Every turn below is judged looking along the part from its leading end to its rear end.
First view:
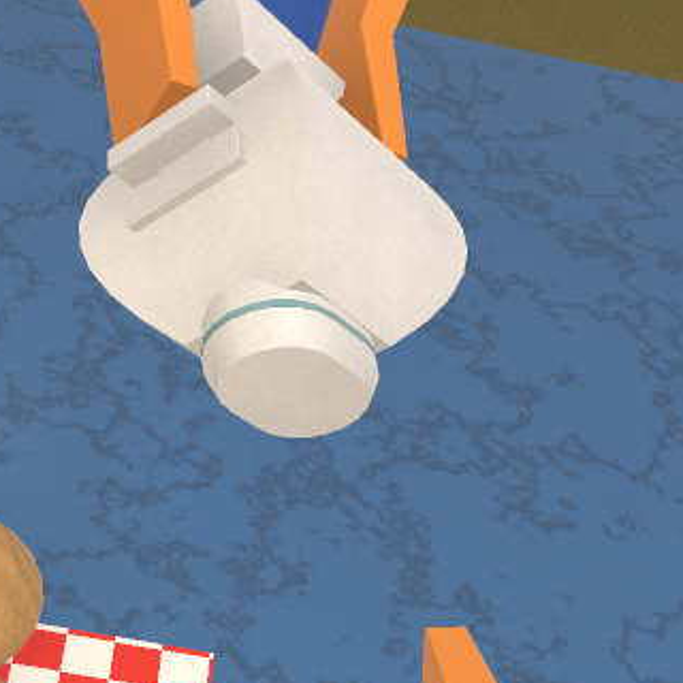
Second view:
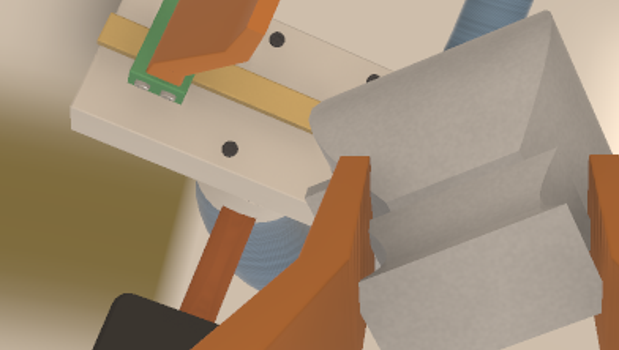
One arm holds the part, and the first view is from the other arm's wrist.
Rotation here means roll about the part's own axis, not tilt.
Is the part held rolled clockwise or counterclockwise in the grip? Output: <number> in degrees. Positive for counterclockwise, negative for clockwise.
-23

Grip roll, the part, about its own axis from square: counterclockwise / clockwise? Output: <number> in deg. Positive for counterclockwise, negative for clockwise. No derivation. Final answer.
-23
